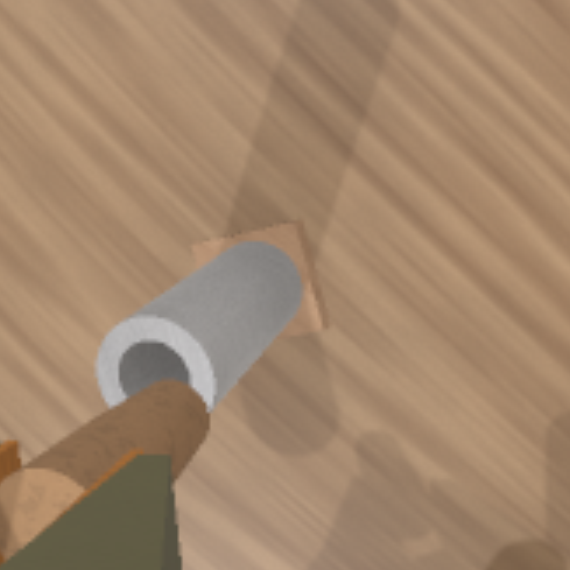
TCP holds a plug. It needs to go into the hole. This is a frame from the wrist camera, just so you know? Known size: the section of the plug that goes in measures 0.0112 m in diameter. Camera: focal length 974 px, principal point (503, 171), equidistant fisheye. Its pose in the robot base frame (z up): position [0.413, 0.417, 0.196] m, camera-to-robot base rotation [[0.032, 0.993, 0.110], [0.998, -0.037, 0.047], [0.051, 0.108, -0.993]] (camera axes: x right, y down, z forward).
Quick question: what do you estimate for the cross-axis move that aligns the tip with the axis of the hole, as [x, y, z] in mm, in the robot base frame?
[5.2, -14.4, -1.3]
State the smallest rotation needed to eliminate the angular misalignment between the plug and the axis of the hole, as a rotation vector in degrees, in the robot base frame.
[3, 5, 0]
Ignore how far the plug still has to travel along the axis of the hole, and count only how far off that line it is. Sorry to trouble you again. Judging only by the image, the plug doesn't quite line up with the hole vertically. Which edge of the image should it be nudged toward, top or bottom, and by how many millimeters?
Bottom, 6 mm
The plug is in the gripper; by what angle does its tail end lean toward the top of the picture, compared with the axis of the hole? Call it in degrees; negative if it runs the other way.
5
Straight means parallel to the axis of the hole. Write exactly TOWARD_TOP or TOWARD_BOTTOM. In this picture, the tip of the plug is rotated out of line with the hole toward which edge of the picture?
TOWARD_BOTTOM
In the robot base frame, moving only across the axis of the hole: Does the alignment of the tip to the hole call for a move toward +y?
No
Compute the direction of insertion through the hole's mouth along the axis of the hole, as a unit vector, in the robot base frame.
[-0.02, 0.08, -1.00]
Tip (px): (173, 416)
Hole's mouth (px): (154, 378)
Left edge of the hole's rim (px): (118, 376)
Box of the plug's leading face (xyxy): [137, 379, 210, 453]
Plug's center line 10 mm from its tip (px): (145, 442)
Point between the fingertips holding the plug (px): (80, 500)
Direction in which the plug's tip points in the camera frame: [-0.01, -0.04, 1.00]
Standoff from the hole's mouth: 28 mm
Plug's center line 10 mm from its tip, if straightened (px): (142, 449)
